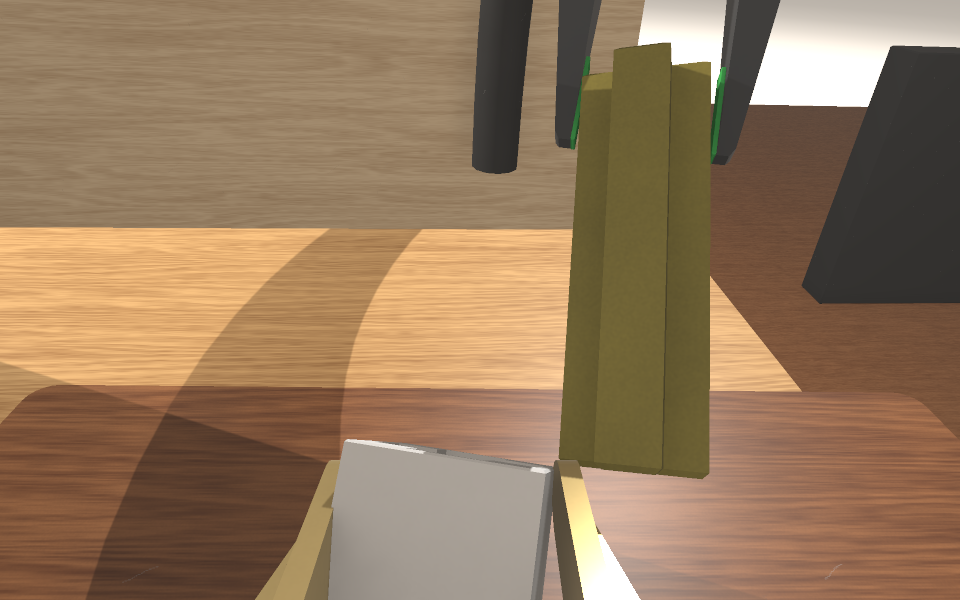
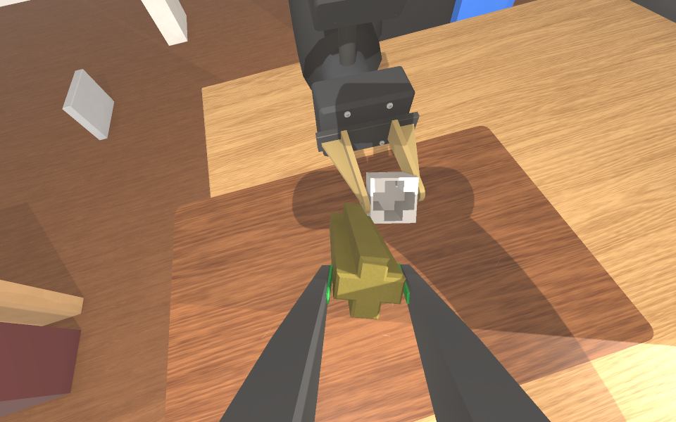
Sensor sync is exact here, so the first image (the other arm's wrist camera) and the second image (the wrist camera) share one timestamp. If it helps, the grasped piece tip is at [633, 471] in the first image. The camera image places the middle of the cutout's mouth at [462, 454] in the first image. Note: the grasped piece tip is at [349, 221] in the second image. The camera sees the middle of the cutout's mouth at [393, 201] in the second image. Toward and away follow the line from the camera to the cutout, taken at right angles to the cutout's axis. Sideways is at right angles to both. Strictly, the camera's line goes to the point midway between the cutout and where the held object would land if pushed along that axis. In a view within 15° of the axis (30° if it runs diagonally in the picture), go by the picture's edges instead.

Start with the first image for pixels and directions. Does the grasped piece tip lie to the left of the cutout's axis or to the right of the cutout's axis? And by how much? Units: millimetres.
33 mm right

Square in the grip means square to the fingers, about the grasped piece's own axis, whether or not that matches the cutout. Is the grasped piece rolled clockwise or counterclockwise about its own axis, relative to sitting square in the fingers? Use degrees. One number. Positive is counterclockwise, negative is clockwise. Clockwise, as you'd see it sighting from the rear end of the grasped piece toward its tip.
-10

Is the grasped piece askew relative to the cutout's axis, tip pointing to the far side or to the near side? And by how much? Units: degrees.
0 deg

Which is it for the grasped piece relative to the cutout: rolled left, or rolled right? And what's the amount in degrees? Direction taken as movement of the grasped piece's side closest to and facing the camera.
8 deg left

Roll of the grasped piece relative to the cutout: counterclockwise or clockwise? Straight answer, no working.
Clockwise

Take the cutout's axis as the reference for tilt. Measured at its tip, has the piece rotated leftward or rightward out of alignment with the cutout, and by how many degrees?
Rightward, 3°

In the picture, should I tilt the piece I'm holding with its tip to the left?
Yes

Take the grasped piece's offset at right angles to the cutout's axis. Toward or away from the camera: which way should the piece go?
Toward the camera

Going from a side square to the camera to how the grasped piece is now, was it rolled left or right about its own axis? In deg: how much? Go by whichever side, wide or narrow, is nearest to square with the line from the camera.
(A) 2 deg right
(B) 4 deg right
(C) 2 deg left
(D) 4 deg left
D

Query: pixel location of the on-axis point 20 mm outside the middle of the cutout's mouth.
[478, 349]

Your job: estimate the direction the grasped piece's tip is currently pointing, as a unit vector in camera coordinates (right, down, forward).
[-0.10, 0.97, -0.24]

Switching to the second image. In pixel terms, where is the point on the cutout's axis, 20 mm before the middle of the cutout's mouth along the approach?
[400, 208]

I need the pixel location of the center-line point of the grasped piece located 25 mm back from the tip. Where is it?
[353, 233]

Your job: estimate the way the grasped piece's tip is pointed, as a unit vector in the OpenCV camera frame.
[-0.05, -0.27, 0.96]

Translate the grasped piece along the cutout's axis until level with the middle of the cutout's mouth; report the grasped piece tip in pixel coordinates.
[349, 220]

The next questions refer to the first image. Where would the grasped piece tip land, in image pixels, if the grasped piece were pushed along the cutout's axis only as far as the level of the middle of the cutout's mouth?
[632, 479]
